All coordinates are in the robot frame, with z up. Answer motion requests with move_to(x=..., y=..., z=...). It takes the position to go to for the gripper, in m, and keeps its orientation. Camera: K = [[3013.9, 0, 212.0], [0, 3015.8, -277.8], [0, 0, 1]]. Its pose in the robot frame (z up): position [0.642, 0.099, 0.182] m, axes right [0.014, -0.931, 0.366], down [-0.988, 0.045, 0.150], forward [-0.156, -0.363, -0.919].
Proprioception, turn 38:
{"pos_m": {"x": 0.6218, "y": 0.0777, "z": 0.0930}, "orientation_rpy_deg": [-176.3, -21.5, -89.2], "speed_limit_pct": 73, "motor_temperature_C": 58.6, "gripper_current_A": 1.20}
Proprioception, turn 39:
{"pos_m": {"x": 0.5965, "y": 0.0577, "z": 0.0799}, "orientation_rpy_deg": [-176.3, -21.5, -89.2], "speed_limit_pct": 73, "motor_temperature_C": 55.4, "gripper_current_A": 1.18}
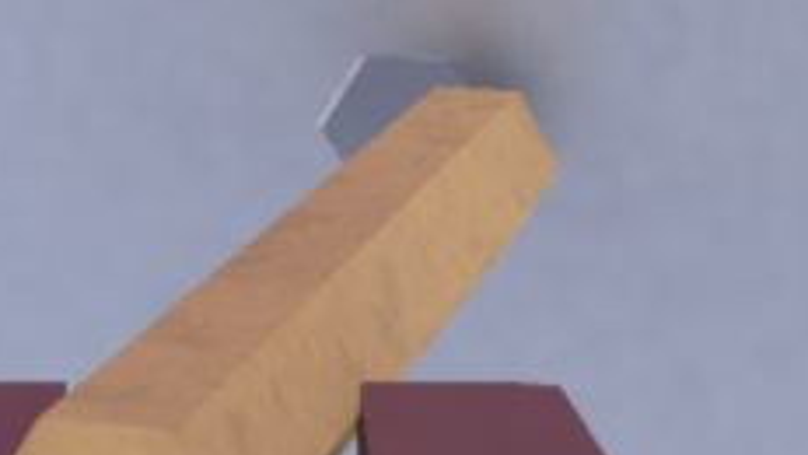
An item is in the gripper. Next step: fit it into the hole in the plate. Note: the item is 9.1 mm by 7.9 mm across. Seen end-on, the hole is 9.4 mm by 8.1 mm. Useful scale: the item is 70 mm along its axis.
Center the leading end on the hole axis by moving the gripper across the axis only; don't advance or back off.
move_to(x=0.5965, y=0.0613, z=0.0781)
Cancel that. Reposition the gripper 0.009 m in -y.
move_to(x=0.5965, y=0.0487, z=0.0799)
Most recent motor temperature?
55.4 C
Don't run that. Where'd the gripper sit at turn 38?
{"x": 0.6218, "y": 0.0777, "z": 0.0930}
